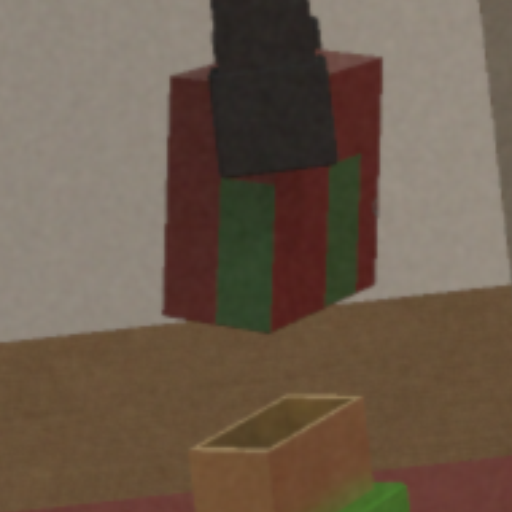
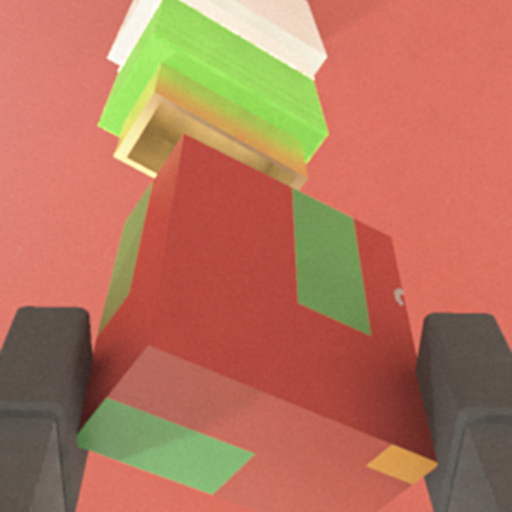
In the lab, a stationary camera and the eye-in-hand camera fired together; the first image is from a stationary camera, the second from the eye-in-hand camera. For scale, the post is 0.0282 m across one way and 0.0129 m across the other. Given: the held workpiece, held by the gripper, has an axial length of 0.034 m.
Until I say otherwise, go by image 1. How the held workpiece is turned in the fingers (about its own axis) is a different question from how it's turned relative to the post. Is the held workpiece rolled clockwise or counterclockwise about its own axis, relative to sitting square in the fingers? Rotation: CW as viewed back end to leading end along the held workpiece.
Clockwise

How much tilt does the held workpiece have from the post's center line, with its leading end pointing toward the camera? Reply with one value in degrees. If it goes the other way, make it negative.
-2

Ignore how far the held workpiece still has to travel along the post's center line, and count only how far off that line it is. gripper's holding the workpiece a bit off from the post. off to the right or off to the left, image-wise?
to the right

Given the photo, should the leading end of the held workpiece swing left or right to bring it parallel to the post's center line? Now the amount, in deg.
Right, 8°

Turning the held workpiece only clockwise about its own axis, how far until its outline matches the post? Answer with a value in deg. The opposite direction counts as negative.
1

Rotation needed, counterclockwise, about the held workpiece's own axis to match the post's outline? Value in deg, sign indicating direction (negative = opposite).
-1

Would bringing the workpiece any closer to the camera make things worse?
No

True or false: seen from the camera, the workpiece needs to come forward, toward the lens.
True
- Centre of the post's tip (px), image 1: (277, 422)
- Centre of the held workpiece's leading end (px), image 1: (271, 301)
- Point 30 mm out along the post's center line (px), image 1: (253, 213)
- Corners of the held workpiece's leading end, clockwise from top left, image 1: (162, 316), (272, 270), (375, 286), (270, 334)
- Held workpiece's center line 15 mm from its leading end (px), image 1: (274, 198)
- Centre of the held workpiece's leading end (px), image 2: (258, 228)
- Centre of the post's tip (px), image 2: (211, 167)
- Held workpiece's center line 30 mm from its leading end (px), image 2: (255, 416)
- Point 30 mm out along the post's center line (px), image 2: (206, 283)
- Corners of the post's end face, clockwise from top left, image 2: (153, 91), (308, 178), (264, 236), (113, 156)
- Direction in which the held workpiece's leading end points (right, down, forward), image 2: [0.03, -0.55, 0.84]
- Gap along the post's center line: 16 mm
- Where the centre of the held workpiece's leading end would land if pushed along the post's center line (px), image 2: (254, 173)
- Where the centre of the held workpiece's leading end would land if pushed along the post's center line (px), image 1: (284, 409)

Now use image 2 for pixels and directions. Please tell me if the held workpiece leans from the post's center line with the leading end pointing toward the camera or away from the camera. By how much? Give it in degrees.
Toward, 8°

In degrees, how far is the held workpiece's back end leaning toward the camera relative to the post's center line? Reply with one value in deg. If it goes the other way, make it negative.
-8
